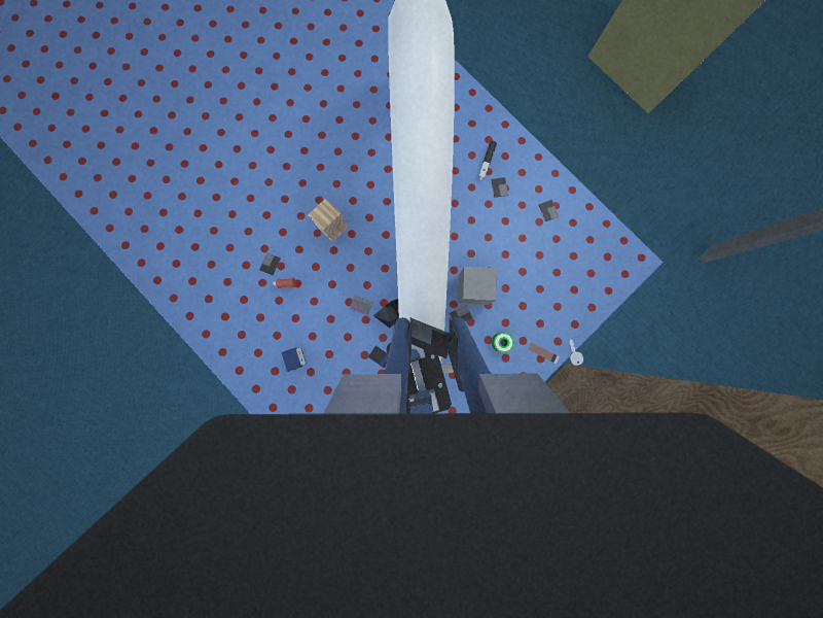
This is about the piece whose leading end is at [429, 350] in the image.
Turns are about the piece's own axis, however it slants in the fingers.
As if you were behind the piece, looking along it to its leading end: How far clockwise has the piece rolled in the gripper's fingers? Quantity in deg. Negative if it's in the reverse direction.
25
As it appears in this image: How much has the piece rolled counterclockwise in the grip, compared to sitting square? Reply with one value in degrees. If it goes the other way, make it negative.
-25
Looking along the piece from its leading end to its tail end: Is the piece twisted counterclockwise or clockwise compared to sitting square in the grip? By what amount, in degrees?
25 degrees counterclockwise
